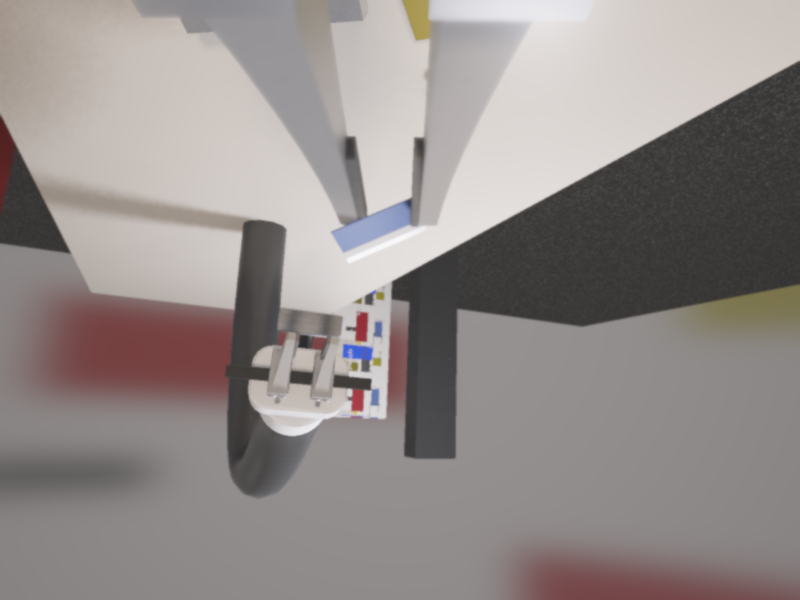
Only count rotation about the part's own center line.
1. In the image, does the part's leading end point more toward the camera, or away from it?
Away

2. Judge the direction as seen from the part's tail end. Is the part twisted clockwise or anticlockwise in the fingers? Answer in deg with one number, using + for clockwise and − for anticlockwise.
-23

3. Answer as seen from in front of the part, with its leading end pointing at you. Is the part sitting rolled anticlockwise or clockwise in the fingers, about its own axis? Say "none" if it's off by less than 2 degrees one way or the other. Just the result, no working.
Clockwise

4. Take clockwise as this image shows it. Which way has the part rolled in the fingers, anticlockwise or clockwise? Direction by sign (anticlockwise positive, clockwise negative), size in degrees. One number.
+23
